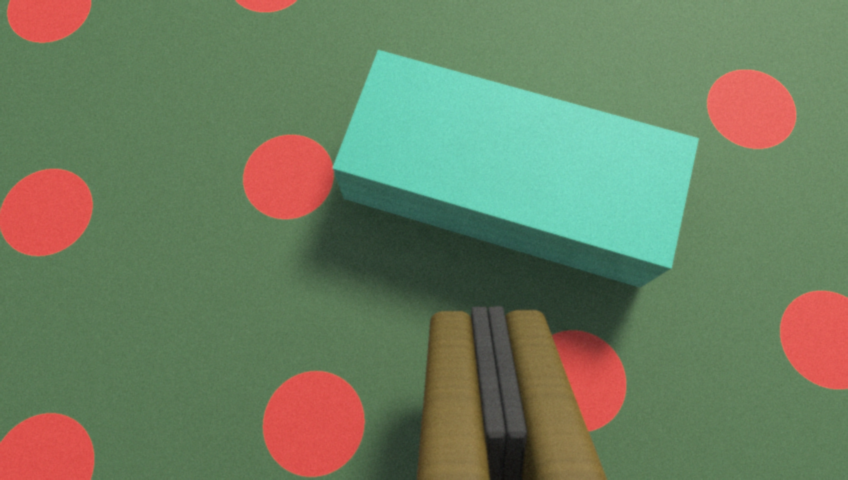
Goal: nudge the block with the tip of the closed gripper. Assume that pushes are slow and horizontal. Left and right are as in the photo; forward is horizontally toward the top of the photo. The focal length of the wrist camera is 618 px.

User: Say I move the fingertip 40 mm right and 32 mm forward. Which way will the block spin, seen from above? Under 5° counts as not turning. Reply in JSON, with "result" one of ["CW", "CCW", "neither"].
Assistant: {"result": "CCW"}

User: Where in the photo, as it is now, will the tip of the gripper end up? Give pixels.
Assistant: (701, 165)

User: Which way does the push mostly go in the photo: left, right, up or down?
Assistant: right

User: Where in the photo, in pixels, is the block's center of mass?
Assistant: (511, 170)
